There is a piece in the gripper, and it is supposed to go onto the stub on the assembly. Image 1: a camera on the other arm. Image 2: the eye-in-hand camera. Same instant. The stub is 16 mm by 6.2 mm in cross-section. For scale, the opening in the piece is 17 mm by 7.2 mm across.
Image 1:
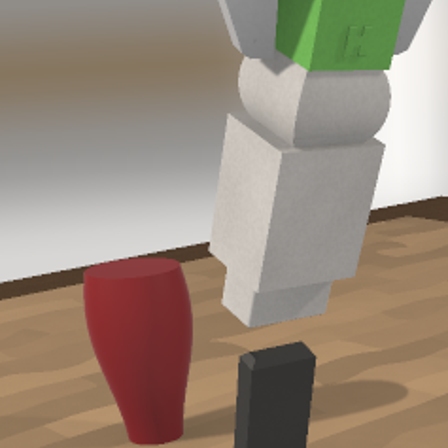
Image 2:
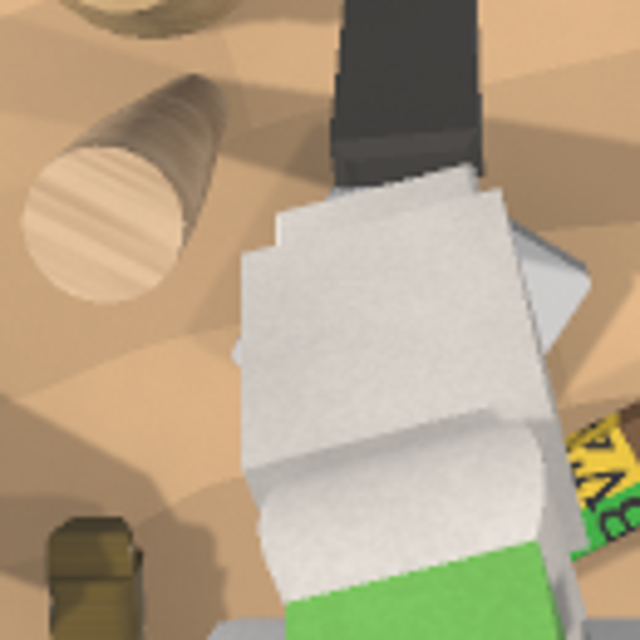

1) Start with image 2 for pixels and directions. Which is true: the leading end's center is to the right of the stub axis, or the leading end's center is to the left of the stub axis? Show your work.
Leading end at (385, 228), stub at (406, 167)
Gap along the axis ≈ 10.7 mm
Pushed straight on, it lands at (388, 169)
Its miss has a component of 17.9 px to the left
Scale that way ≈ 9.47 px/mm
Offset = 17.9 / 9.47 = 1.9 mm
Final answer: left
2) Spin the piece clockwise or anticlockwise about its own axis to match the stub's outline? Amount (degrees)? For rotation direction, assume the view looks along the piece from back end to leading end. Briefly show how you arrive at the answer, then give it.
Across its leading end, its midline runs from (287, 253) to (483, 203)
Matched to the stub, that would run from (284, 243) to (485, 213)
So it's rolled about 7° anticlockwise
Final answer: 7 degrees clockwise
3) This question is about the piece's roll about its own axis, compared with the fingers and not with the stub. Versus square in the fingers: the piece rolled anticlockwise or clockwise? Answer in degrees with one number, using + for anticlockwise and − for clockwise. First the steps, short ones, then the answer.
Across its leading end, its midline runs from (287, 253) to (483, 203)
Square in the fingers, that would run from (283, 234) to (486, 222)
So it's rolled about 13° anticlockwise
Final answer: 13
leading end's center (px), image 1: (274, 308)
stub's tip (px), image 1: (278, 350)
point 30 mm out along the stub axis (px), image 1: (289, 222)
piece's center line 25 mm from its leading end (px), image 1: (295, 197)
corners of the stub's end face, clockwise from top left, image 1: (248, 352), (300, 341), (307, 348), (255, 359)
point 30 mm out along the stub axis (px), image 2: (400, 352)
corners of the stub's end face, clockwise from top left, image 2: (344, 160), (465, 149), (468, 174), (348, 184)
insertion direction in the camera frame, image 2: [0.00, -0.47, 0.88]
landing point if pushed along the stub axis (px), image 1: (270, 351)
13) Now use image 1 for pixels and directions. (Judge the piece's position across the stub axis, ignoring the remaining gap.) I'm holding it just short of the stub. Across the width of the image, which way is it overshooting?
To the left.
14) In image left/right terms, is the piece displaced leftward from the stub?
Yes
